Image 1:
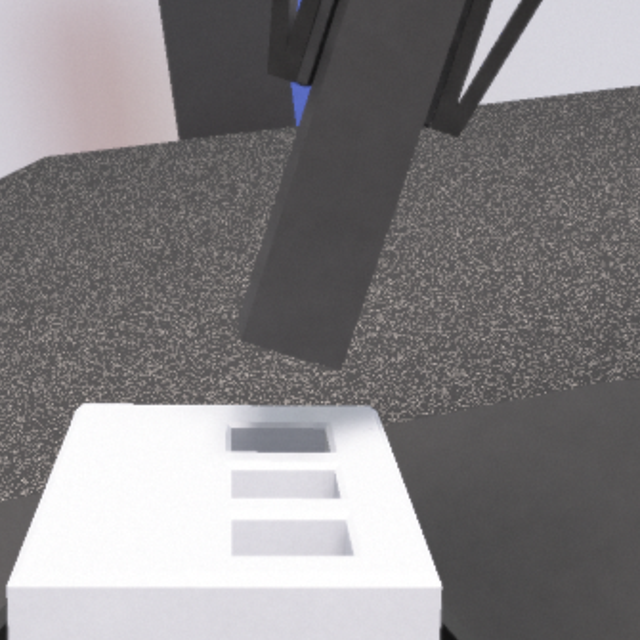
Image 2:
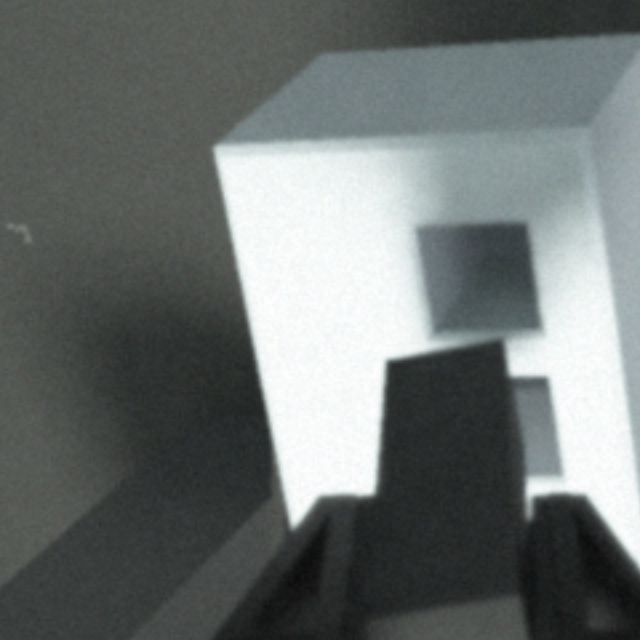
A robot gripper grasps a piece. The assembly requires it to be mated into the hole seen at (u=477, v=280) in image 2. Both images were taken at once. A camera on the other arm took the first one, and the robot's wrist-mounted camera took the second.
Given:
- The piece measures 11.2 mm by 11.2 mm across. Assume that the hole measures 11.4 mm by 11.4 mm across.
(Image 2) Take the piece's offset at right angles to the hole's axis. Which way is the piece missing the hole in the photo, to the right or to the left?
It's missing it to the right.
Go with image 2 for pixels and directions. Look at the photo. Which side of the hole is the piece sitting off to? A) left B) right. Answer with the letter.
B
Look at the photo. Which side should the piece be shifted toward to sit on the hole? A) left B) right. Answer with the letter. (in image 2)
A
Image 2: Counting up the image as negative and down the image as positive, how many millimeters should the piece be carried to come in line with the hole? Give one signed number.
-7 mm
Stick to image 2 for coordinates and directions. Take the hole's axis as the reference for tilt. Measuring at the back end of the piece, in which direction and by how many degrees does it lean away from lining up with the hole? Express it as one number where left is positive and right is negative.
-16°
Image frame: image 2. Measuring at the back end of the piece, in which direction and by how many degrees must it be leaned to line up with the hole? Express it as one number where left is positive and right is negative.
+16°
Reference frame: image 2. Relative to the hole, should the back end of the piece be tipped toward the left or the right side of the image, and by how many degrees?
Toward the left side, 16 degrees
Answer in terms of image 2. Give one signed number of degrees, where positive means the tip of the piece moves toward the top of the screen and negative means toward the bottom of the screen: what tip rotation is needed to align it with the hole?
2
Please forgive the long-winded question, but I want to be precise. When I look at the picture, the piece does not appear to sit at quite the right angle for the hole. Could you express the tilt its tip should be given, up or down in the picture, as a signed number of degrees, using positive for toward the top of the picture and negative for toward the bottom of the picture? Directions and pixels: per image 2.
+2°
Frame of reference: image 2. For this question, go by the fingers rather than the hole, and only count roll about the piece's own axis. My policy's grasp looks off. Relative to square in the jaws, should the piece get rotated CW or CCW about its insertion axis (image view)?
CW
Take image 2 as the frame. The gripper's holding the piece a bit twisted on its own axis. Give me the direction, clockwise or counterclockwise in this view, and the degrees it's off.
Counterclockwise, 10°
